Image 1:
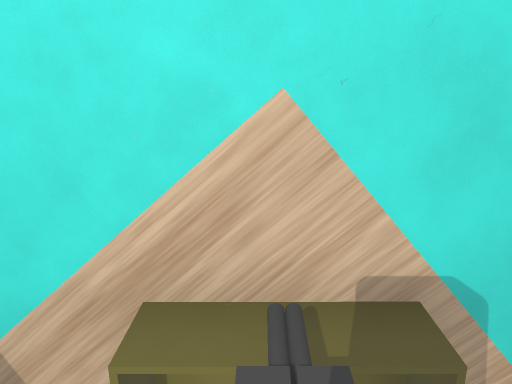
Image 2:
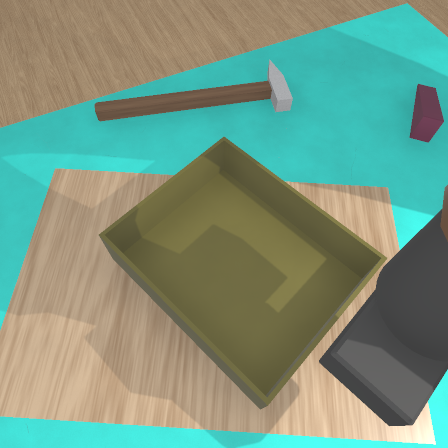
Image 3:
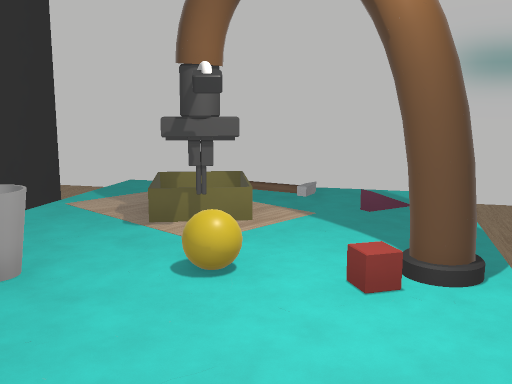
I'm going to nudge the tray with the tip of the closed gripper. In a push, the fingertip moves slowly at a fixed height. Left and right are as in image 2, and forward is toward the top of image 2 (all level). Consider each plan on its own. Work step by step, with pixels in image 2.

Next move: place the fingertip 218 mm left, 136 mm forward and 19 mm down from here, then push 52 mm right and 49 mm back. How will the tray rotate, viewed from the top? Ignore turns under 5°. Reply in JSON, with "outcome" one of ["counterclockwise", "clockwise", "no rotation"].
Center of mass: (239, 262)
Path: (117, 213) to (164, 257)
Looking along the push, its line passes 51 mm right of the center of mass.
Pushing on the right turns it counterclockwise.
Answer: {"outcome": "counterclockwise"}

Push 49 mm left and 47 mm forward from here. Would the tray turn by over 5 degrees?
Center of mass: (239, 262)
Path: (357, 347) to (292, 291)
Looking along the push, its line passes 1 mm right of the center of mass.
That leaves almost no lever to turn it.
Answer: No.

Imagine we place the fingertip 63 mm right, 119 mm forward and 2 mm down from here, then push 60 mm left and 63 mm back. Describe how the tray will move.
Center of mass: (239, 262)
Path: (400, 221) to (349, 282)
Looking along the push, its line passes 91 mm left of the center of mass.
Pushing on the left turns it clockwise.
Answer: It slides, and turns clockwise by about 15° (seen from above).

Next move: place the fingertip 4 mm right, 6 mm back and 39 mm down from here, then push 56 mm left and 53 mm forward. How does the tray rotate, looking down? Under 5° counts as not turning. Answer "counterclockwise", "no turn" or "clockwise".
Center of mass: (239, 262)
Path: (348, 363) to (282, 305)
Looking along the push, its line passes 1 mm left of the center of mass.
That leaves almost no lever to turn it.
Answer: no turn
